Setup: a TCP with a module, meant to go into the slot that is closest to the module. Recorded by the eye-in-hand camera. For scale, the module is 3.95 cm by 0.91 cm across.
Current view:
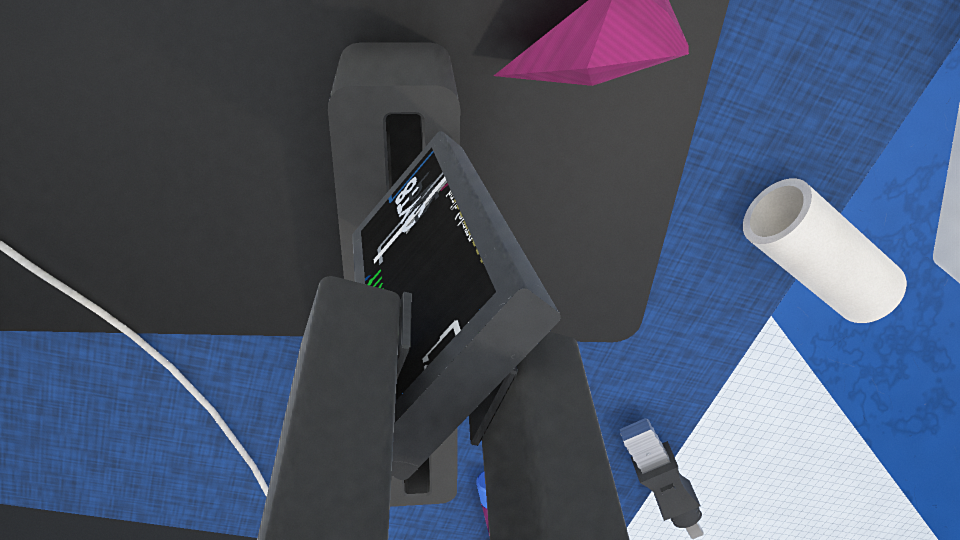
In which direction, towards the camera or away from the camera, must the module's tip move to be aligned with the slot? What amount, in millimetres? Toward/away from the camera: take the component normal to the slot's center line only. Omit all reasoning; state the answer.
Away, 0.3 mm
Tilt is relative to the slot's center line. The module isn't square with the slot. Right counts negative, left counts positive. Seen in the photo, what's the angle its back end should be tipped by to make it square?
5°
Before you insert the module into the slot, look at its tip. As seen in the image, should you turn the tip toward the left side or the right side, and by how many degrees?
The right side, 5 degrees
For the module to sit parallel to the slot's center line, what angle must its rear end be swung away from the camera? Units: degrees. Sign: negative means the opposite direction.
+7
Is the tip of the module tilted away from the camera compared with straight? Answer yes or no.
yes
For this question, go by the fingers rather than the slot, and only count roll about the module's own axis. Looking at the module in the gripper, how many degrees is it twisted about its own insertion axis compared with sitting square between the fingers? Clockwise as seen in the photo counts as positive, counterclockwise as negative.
22°
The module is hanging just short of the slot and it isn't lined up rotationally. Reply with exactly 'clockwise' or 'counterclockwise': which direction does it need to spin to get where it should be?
counterclockwise
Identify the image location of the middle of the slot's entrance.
(406, 181)
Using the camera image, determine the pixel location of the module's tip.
(407, 193)
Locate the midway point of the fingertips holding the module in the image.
(440, 342)
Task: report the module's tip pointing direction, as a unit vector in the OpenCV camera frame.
[-0.18, -0.43, 0.89]
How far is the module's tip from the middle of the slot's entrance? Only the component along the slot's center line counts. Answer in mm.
8.4 mm
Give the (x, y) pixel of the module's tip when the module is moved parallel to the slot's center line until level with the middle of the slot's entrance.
(406, 180)
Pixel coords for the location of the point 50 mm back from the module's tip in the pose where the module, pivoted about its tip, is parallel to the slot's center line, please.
(408, 295)
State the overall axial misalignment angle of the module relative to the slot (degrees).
9°
